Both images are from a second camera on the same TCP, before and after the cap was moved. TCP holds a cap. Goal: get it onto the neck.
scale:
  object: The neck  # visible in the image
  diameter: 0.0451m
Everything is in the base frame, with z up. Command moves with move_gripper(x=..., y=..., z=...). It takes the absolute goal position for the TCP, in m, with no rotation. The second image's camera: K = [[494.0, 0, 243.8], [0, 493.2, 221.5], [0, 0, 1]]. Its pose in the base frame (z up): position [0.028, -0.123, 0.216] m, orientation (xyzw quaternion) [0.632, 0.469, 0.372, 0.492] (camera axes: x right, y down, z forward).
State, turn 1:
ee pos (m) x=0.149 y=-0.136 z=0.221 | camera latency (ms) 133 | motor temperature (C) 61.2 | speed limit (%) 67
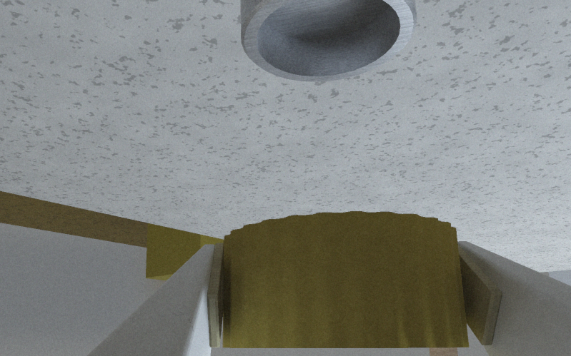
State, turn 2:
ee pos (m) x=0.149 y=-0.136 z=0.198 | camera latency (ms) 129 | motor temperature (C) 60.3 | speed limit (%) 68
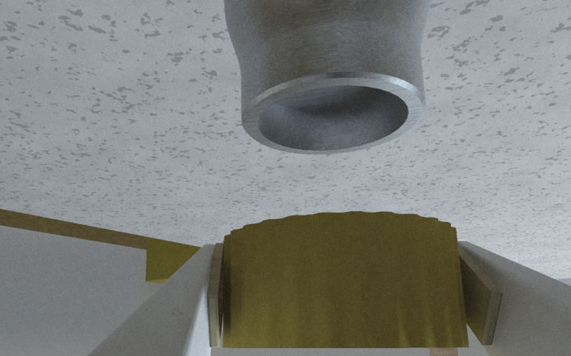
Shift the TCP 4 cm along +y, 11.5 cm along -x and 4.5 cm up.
move_gripper(x=0.034, y=-0.096, z=0.243)
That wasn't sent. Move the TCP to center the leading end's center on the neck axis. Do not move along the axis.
move_gripper(x=0.149, y=-0.135, z=0.198)
